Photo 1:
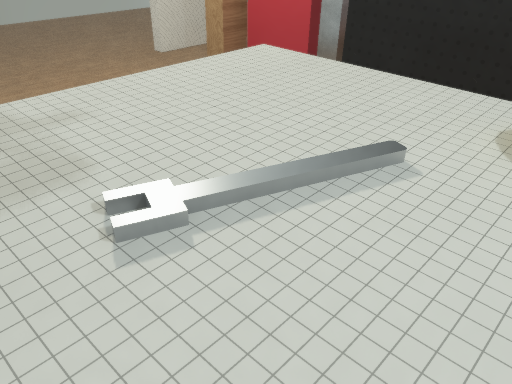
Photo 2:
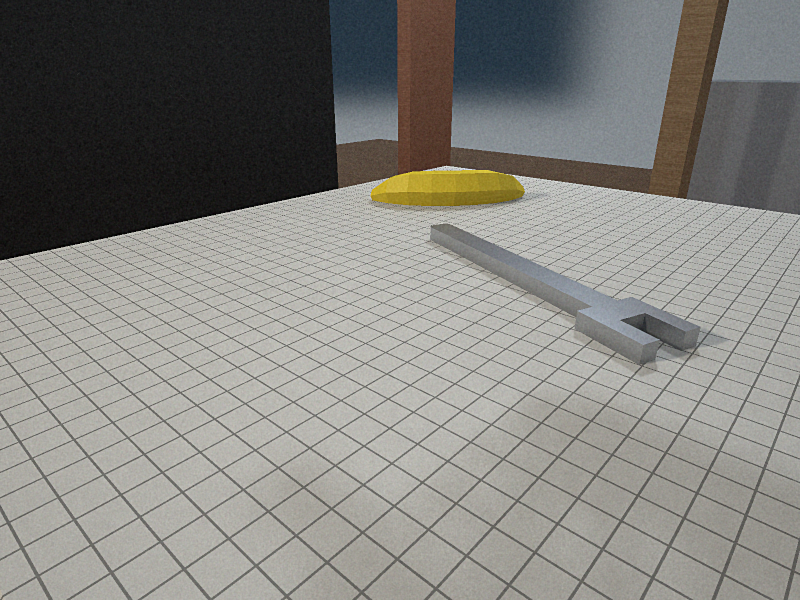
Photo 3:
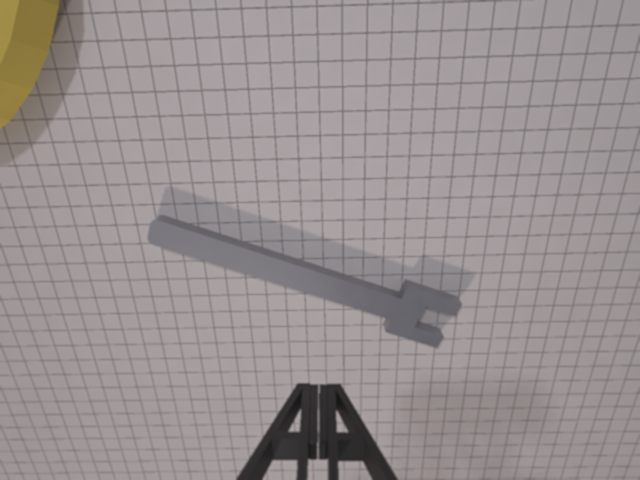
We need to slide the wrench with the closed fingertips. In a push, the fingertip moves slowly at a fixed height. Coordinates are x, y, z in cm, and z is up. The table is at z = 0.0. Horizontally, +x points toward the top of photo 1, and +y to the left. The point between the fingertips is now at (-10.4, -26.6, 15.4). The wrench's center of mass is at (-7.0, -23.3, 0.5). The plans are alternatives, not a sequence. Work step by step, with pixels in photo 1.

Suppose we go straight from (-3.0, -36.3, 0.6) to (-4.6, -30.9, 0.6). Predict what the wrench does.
Center of mass: (261, 181)
Path: (446, 154) to (375, 164)
Looking along the push, its line passes 0.1 cm right of the center of mass.
That leaves almost no lever to turn it.
Answer: It slides along with almost no turn.

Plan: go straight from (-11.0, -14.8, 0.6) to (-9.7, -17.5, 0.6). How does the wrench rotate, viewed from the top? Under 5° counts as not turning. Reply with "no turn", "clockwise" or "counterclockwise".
Center of mass: (261, 181)
Path: (104, 215) to (160, 203)
The line of the push goes through the center of mass.
That leaves almost no lever to turn it.
Answer: no turn
